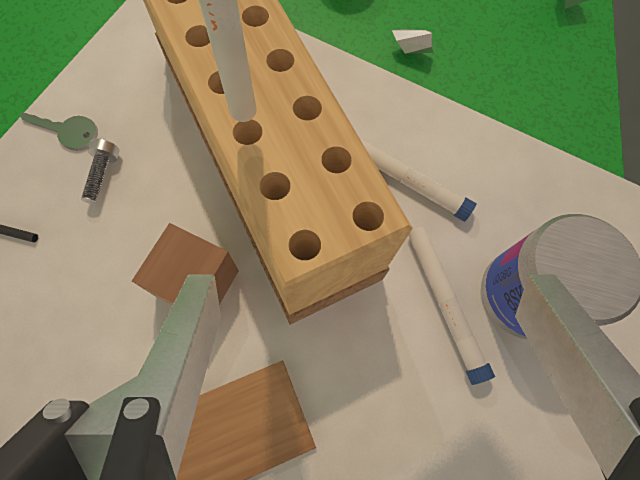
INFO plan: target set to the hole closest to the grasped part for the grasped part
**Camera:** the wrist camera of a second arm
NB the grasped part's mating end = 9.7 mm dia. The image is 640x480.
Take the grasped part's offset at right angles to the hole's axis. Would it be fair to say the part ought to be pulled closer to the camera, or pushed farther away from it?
pushed
